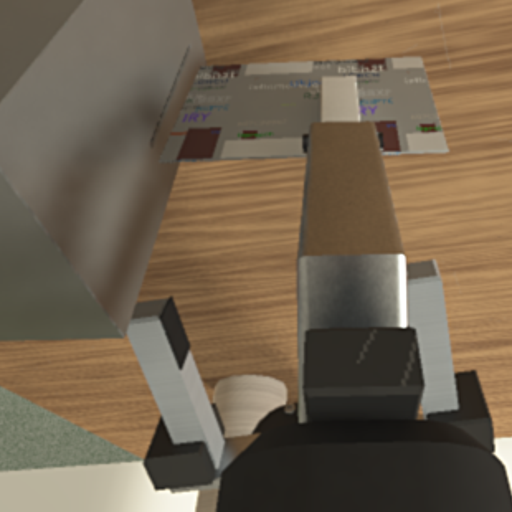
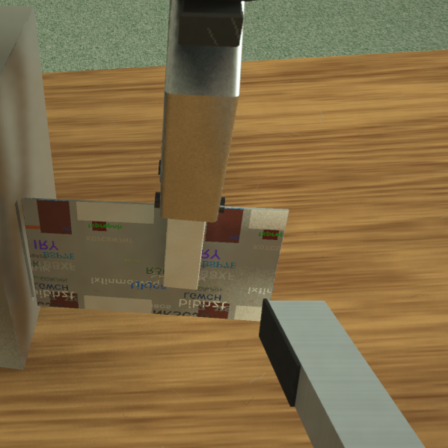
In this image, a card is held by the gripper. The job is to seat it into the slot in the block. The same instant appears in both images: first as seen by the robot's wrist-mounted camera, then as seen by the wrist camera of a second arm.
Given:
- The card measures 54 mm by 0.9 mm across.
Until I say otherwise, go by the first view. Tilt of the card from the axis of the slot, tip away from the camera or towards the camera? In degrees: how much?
Away, 2 degrees

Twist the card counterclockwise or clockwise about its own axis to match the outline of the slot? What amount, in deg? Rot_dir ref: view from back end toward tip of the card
Counterclockwise, 4 degrees

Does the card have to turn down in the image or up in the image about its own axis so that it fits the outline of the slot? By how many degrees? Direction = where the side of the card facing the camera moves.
Down, 4 degrees

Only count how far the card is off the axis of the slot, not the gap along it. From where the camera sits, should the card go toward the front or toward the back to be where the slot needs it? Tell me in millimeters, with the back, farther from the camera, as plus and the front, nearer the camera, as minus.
+1 mm

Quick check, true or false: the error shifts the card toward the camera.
True

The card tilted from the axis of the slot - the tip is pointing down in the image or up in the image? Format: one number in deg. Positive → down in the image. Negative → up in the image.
+1

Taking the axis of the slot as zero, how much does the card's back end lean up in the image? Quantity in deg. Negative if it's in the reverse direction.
+1
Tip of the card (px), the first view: [182, 107]
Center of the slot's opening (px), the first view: [173, 89]
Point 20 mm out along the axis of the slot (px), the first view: [231, 88]
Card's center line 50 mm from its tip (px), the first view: [327, 102]
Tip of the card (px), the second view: [30, 255]
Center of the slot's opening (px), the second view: [25, 254]
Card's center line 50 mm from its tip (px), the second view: [169, 263]
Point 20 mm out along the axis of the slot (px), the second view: [78, 260]
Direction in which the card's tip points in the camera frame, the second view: [-0.99, -0.04, 0.14]
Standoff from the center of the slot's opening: 3 mm
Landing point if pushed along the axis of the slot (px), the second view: [21, 254]
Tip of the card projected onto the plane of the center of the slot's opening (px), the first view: [172, 108]

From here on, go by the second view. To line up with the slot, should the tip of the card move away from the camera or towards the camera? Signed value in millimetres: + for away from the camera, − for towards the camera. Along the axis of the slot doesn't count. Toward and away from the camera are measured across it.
+7

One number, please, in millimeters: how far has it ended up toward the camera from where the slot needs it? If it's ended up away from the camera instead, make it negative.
+7 mm
